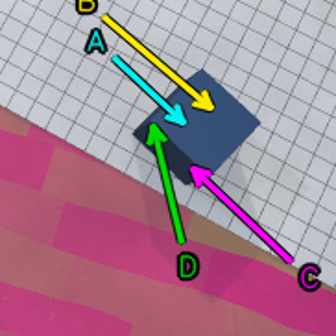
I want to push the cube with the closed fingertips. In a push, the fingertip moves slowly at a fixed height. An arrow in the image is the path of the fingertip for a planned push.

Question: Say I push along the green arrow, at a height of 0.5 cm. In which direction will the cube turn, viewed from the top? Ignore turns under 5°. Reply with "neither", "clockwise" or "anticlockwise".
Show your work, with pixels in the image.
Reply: The push goes from (181, 241) to (153, 126).
In the image, it goes mostly up.
The center of mass is at (193, 128). Projected to the push's height, it's at (185, 132).
The push's line passes left of the center of mass.
Pushing up, left of the center of mass, turns it clockwise.
Answer: clockwise
